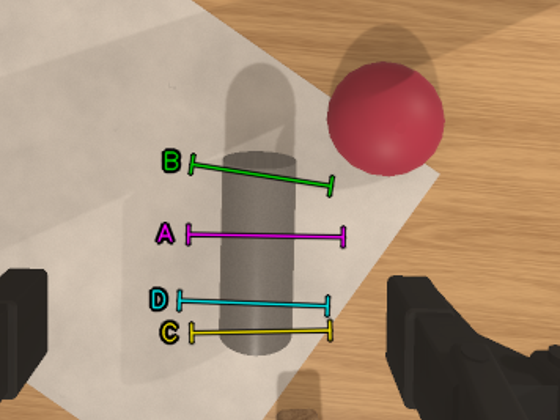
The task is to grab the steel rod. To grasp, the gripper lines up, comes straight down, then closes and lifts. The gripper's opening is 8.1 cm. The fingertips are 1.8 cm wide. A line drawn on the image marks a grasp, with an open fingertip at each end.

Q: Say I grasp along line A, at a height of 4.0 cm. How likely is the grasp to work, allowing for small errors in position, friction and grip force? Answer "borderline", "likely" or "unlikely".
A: unlikely
